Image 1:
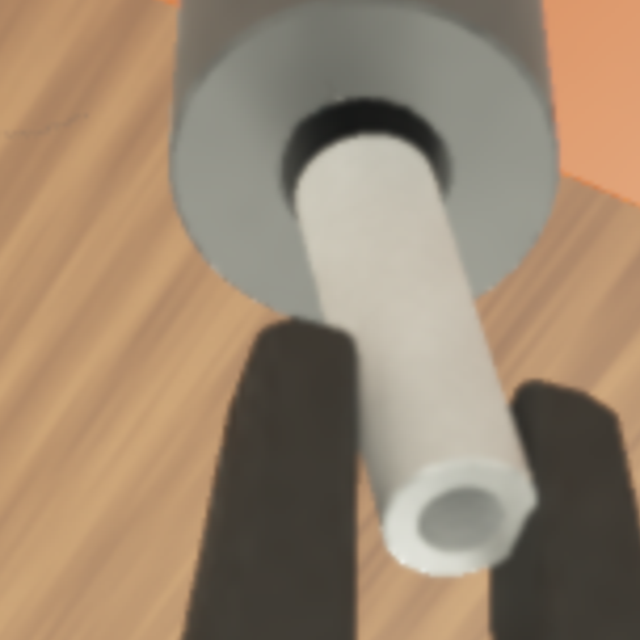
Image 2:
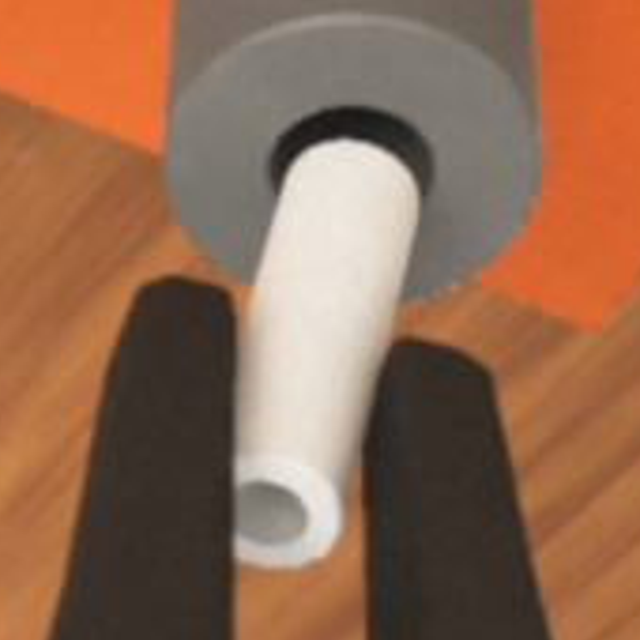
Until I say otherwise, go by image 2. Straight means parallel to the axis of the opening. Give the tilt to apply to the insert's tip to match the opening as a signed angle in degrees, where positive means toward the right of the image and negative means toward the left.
-9°

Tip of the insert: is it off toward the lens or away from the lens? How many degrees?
Away from the lens, 4°

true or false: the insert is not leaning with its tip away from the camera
false
